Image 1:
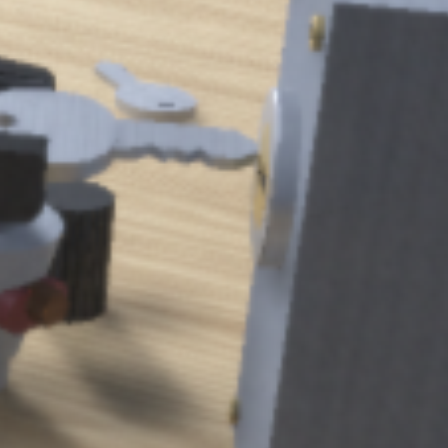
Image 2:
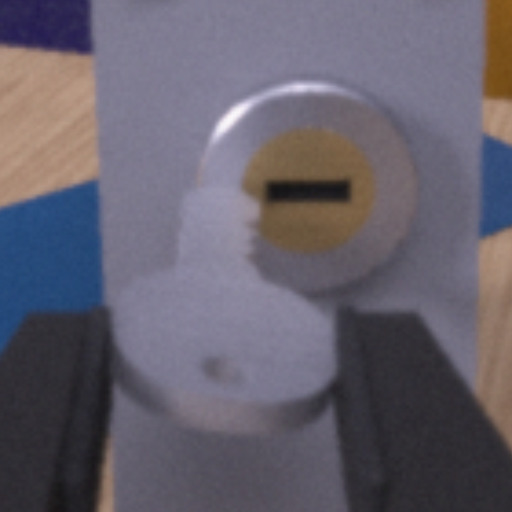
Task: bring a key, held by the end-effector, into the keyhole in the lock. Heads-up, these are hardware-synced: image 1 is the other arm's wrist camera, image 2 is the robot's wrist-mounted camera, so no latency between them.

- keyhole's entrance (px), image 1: [262, 176]
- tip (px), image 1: [256, 153]
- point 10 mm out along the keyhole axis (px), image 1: [188, 170]
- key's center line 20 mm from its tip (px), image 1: [112, 140]
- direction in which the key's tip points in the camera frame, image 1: [0.99, 0.08, 0.11]
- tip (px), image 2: [223, 194]
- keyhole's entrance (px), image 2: [308, 191]
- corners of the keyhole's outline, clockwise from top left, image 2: [265, 180], [351, 179], [351, 201], [265, 203]
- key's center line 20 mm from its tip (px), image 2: [223, 290]
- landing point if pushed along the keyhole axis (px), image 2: [223, 193]
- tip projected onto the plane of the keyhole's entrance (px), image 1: [257, 153]
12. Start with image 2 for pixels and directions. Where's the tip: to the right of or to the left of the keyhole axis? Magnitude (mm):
left, 9.2 mm
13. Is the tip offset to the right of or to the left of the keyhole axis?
left
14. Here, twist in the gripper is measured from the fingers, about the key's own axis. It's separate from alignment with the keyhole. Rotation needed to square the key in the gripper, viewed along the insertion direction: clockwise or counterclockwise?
Counterclockwise
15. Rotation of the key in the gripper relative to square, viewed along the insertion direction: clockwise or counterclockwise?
Clockwise
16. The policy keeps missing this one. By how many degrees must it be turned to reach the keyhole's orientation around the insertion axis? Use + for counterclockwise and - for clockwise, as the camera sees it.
10°
